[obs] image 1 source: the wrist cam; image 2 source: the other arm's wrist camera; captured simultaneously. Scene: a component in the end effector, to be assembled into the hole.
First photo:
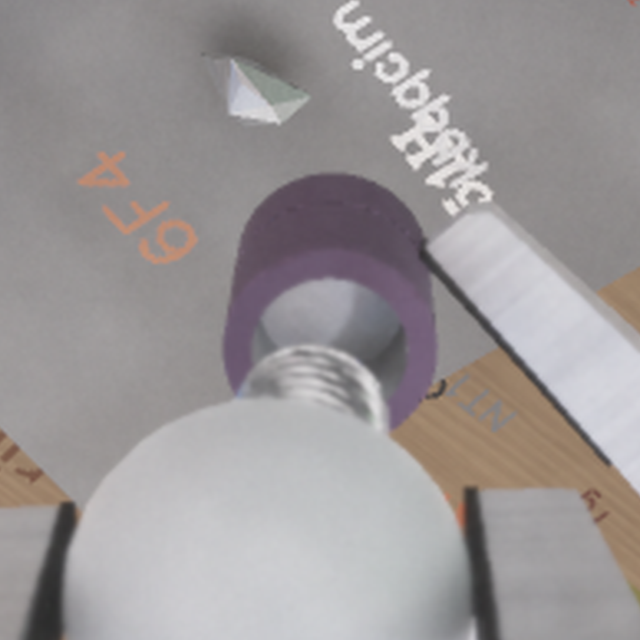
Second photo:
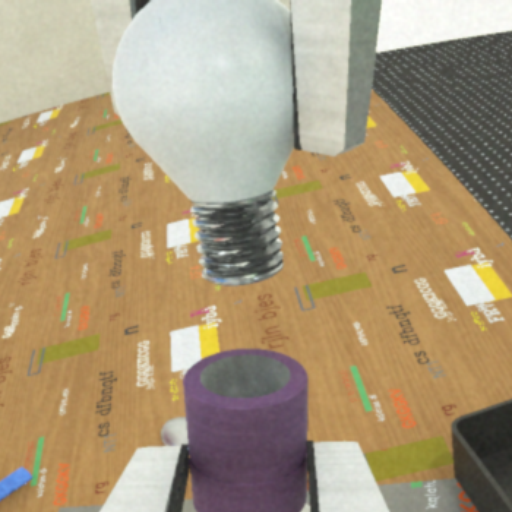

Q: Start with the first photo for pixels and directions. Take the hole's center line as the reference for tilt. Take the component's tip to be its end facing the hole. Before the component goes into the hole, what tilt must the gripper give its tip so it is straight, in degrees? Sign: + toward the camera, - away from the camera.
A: -3.1°

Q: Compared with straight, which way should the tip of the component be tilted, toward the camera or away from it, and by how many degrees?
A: Away from the camera, 3.1°

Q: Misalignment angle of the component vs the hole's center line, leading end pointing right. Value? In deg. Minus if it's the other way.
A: +4.6

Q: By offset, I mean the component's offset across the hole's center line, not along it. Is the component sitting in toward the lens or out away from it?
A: in

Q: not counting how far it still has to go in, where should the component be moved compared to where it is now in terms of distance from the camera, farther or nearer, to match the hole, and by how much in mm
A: farther, 1.9 mm

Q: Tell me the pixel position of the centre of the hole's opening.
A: (330, 352)

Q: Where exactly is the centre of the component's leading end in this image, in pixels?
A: (312, 410)

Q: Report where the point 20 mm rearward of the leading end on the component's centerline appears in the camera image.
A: (286, 523)

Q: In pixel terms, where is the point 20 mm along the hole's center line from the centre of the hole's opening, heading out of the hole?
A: (327, 438)

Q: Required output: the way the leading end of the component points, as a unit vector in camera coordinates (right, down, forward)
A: [0.15, -0.46, 0.88]

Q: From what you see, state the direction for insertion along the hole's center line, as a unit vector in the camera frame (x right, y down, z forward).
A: [0.07, -0.41, 0.91]

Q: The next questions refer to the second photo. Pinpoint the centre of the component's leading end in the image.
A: (243, 271)

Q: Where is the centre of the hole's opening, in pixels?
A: (245, 375)

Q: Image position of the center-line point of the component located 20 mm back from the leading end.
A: (226, 153)

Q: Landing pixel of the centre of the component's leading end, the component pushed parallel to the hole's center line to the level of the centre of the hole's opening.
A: (247, 369)

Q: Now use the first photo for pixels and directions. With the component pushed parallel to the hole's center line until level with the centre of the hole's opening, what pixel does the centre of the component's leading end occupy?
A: (316, 334)

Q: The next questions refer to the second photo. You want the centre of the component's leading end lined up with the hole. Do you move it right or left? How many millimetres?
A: 0.4 mm left
